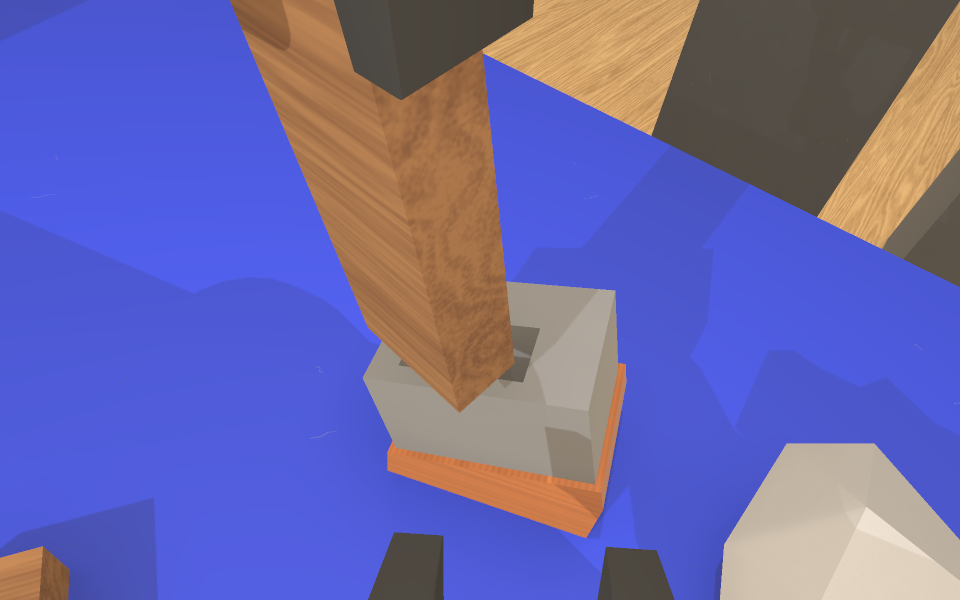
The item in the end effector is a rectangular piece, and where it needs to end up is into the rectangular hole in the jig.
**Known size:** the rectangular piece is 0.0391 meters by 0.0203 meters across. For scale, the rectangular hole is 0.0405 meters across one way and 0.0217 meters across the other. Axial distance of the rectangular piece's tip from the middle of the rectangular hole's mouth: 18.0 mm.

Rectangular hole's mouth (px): (469, 346)
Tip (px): (438, 345)
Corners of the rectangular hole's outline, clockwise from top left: (422, 315), (540, 328), (523, 382), (398, 365)
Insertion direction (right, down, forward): [0.17, 0.71, 0.68]
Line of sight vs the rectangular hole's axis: 43°
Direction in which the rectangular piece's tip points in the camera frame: [0.10, 0.59, 0.80]
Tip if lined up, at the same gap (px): (458, 306)
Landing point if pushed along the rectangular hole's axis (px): (451, 385)

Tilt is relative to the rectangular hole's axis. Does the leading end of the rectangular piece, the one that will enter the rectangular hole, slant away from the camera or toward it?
away

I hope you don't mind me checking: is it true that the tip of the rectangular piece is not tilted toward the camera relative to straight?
Yes

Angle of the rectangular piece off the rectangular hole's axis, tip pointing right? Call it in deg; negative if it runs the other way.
-2

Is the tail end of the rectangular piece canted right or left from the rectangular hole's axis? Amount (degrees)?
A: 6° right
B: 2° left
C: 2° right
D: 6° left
C

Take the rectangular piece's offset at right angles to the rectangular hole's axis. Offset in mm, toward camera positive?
12.8 mm

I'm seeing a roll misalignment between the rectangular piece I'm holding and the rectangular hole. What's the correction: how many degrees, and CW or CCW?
30° CCW

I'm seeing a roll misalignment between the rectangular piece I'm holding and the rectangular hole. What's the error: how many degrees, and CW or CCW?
30° CW

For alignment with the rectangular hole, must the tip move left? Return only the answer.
No

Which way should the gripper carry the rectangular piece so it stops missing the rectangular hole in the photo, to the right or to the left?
It should carry it to the right.
